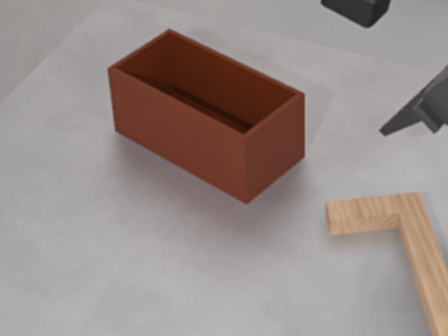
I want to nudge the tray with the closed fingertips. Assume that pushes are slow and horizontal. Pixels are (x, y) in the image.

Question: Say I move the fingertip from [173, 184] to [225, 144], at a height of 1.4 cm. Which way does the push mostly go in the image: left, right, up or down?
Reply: right

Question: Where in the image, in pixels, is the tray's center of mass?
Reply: [206, 118]

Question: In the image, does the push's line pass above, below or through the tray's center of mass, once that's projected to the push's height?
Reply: Below it

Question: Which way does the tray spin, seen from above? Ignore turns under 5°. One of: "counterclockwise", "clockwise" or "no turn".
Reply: counterclockwise
